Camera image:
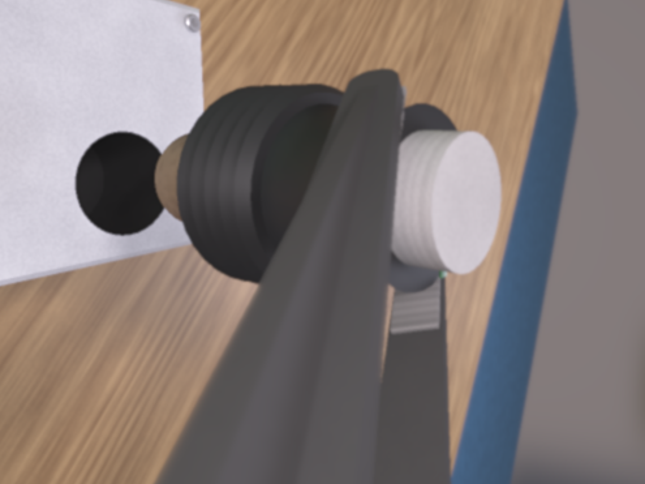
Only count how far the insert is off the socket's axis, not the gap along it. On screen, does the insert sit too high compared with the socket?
Yes
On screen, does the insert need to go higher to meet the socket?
No
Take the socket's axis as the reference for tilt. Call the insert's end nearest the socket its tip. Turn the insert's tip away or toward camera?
toward
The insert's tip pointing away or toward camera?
away
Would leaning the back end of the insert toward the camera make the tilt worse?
Yes
